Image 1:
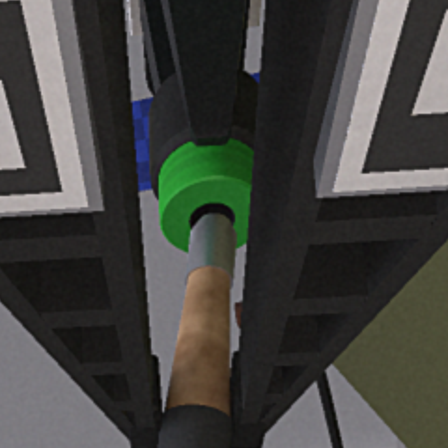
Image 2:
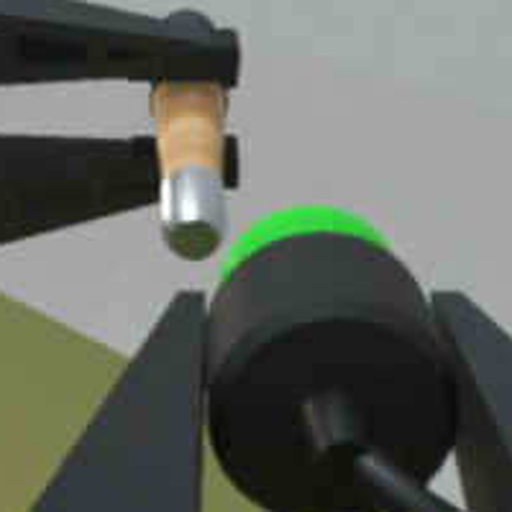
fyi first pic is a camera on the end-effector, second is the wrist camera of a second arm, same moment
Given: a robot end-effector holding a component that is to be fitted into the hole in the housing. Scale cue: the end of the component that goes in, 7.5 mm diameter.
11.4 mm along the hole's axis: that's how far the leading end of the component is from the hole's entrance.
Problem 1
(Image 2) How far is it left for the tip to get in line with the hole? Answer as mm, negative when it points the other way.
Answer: -11
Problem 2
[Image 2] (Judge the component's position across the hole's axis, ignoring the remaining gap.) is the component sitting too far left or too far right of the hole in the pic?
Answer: too far left
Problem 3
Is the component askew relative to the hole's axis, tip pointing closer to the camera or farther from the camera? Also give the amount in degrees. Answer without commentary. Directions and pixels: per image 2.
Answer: 7° farther
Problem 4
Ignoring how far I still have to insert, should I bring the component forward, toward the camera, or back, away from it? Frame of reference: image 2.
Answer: I should bring it back.
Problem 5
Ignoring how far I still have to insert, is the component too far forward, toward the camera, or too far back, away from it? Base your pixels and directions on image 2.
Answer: It's too far forward.
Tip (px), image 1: (214,226)
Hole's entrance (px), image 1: (212,220)
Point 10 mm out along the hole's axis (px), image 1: (214,268)
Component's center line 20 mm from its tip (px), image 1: (204,336)
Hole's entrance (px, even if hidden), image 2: (308,289)
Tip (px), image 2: (194,240)
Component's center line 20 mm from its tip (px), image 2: (191,154)
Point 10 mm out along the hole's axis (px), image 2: (299,247)
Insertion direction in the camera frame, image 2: [0.04, 0.23, -0.97]
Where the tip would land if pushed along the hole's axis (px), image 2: (196,288)
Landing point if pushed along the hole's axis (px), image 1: (211,167)
